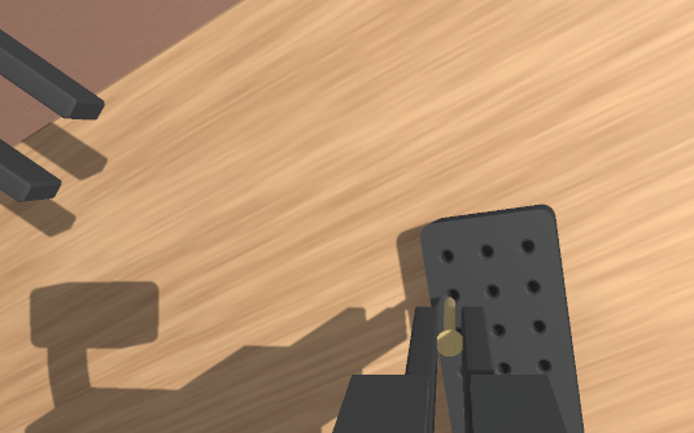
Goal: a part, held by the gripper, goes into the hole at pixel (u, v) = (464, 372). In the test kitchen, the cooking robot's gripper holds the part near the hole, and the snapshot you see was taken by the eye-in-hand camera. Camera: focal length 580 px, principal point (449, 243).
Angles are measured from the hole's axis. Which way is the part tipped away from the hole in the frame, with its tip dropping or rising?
rising
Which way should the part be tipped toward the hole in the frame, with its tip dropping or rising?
dropping
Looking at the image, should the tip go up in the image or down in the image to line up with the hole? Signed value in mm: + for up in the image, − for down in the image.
-30.8
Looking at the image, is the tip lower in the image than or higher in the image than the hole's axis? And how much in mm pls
30.8 mm higher
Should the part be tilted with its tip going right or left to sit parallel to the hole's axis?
right
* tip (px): (449, 297)
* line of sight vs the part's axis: 20°
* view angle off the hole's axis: 24°
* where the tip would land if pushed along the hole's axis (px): (453, 293)
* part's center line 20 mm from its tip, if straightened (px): (437, 312)
